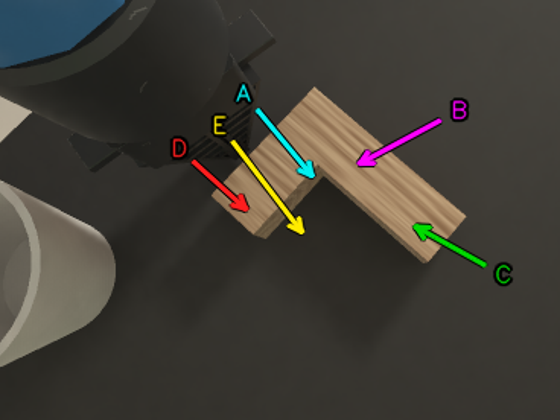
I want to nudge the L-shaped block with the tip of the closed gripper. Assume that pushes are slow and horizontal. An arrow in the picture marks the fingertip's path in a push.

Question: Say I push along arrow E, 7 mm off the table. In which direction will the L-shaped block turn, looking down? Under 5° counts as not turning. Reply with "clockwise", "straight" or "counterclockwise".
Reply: counterclockwise
